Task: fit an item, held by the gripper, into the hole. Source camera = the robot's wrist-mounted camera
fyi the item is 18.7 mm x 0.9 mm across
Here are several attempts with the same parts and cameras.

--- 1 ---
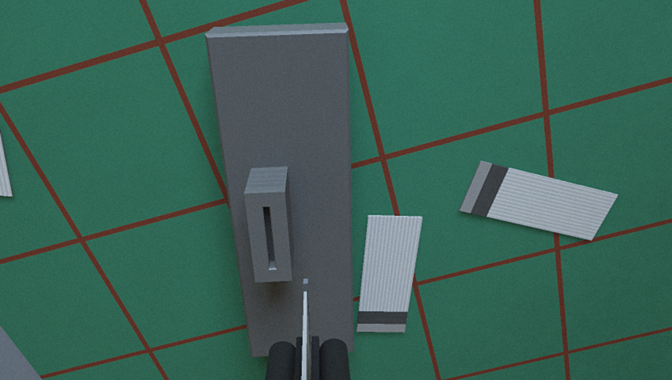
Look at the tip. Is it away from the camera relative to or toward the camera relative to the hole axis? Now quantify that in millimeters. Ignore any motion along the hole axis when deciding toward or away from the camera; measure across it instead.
1 mm away
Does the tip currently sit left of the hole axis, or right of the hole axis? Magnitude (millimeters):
11 mm right
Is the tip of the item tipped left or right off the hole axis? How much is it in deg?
1 degree right
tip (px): (307, 320)
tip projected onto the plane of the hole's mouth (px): (308, 246)
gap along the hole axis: 30 mm

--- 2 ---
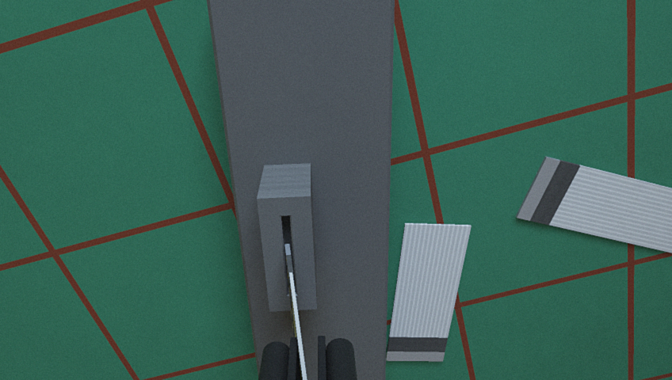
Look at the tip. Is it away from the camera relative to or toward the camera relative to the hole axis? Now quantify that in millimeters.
6 mm away
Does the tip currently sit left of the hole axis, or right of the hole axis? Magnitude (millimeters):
1 mm right
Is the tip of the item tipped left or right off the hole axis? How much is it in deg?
7 degrees left
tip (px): (290, 280)
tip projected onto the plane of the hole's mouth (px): (290, 280)
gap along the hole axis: 0 mm

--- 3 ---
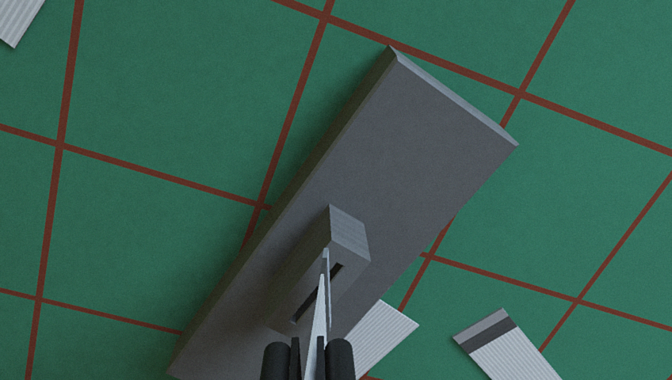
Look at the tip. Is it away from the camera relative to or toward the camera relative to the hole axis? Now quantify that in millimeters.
5 mm toward
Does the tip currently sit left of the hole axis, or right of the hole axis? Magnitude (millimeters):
3 mm right
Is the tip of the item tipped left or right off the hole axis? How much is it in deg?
6 degrees right
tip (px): (327, 285)
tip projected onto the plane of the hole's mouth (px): (327, 275)
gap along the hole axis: 4 mm

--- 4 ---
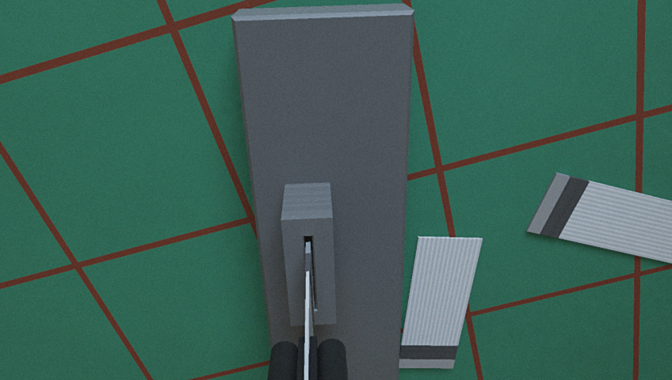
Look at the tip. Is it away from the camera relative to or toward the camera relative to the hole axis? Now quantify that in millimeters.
0 mm
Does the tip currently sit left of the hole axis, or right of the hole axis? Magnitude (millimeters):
0 mm
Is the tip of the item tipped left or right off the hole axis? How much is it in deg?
0 degrees
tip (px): (310, 278)
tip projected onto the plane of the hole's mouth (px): (310, 275)
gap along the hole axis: 1 mm
